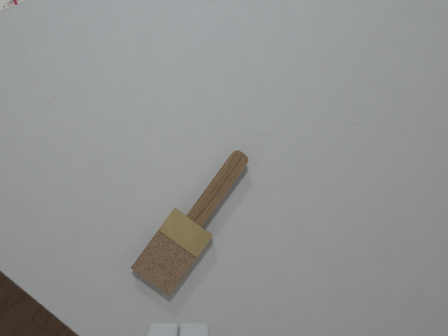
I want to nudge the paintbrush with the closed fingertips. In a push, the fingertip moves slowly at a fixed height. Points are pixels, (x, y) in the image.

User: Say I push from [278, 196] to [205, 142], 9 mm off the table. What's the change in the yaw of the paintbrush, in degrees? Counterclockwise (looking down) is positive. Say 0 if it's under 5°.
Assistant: 31
